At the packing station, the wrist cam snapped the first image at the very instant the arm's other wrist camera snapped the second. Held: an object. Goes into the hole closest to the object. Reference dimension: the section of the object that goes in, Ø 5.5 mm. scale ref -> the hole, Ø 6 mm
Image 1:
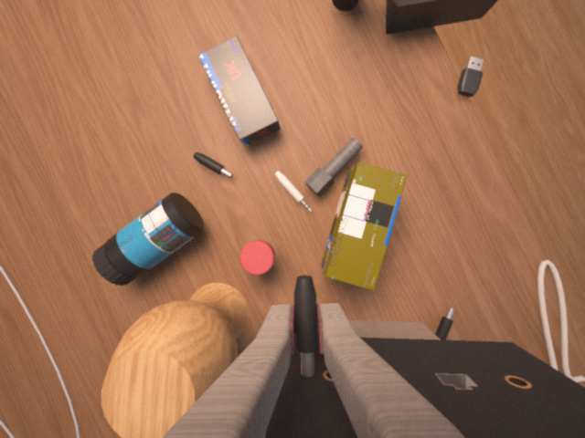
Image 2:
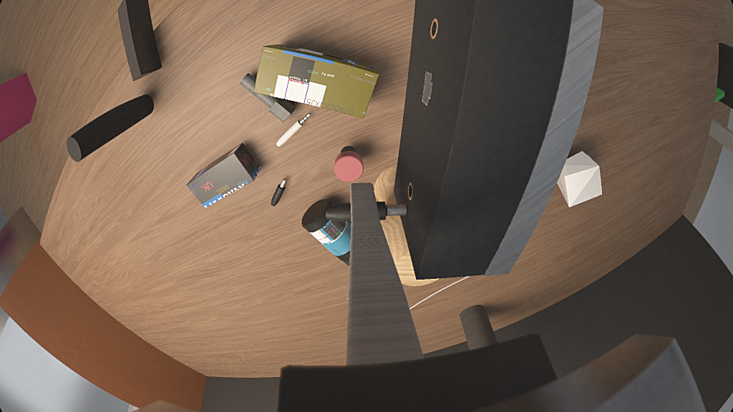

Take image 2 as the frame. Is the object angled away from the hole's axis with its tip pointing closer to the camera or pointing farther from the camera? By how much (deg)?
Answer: 1° closer

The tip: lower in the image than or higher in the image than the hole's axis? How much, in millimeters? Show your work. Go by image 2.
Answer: Tip at x=406, y=209, hole at x=410, y=191
Gap along the axis ≈ 0.3 mm
Pushed straight in, it lands at x=407, y=209
Its miss has a component of 18.4 px down in the image
Scale that way ≈ 2.07 px/mm
Offset = 18.4 / 2.07 = 8.9 mm
Answer: 8.9 mm lower

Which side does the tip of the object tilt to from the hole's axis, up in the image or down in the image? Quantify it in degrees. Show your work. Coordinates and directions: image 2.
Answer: Tip at x=406, y=209
30 mm back along its center line: x=345, y=212
If it were straight, that would be at x=345, y=209
The difference has a component of 3.2 px down in the image
At about 2.07 px/mm, that's 3.2 / 2.07 = 1.5 mm
Its back end leans asin(1.5 / 30) = 3° that way, so its tip points up in the image
Answer: 3° up

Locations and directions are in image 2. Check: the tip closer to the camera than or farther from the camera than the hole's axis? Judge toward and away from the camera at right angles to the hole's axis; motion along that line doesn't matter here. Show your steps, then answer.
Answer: Image 2: tip at x=406, y=209, hole at x=410, y=191
Image 1: tip at x=307, y=374, hole at x=333, y=375
Let g be the gap along the axis, d the offset away from image 2's camera, and s the offset downward in image 2
s ≈ 8.9 mm
In image 2 it looks 1.5 mm out along the axis: 0.97 g + 0.25 d - 0.01 s = 1.5
In image 1 it looks -10.3 mm across the axis (right is positive): -0.67 d - 0.75 s = -10.3
Solving: g = 0.2 mm, d = 5.4 mm
Answer: Farther

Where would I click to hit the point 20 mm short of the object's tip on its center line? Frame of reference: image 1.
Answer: x=306, y=325

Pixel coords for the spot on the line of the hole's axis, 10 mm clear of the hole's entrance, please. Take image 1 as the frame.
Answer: x=334, y=350

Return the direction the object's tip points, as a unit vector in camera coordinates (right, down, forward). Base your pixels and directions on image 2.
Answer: [1.00, -0.04, 0.06]

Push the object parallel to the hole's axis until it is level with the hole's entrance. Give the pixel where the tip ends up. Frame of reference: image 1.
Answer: x=307, y=375
